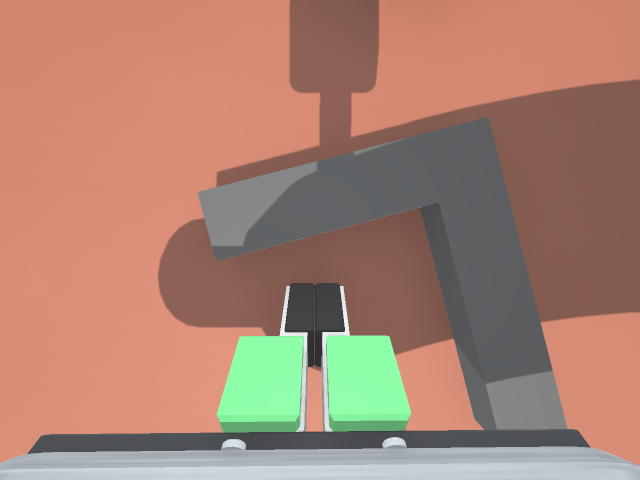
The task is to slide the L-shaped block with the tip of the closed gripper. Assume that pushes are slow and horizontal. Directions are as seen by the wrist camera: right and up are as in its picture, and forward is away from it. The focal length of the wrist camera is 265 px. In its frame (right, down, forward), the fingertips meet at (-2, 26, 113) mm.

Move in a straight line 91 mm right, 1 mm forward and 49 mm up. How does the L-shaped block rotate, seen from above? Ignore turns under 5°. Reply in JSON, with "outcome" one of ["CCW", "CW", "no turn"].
{"outcome": "no turn"}

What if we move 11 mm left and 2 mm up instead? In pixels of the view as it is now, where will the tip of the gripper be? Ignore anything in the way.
(288, 296)

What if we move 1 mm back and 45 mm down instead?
(315, 408)
